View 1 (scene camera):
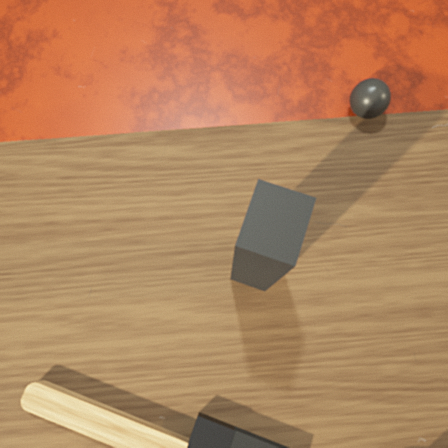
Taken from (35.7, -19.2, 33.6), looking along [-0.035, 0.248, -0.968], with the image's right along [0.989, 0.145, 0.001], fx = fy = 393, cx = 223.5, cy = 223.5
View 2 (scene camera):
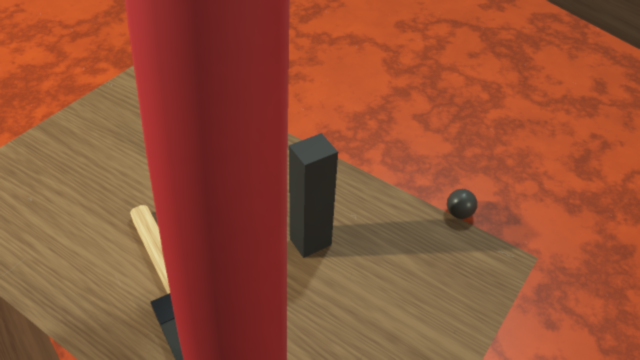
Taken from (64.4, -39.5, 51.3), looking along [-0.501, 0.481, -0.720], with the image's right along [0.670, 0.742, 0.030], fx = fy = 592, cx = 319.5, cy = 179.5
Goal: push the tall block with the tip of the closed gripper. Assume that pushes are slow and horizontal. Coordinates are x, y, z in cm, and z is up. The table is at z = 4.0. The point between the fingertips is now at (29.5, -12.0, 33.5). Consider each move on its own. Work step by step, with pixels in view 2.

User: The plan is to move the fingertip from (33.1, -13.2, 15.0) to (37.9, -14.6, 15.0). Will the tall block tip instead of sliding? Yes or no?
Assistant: Center of mass: (311, 199)
Path: (291, 133) to (315, 167)
The push is 11.0 cm up, and the edge of the base is 1.5 cm past the center of mass.
Tipping takes table friction over about 0.1, and most tables have more.
Answer: Yes

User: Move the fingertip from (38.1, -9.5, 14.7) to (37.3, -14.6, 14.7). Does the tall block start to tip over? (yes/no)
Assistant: Center of mass: (311, 199)
Path: (358, 146) to (310, 167)
The push is 10.7 cm up, and the edge of the base is 1.6 cm past the center of mass.
Tipping takes table friction over about 0.1, and most tables have more.
Answer: yes
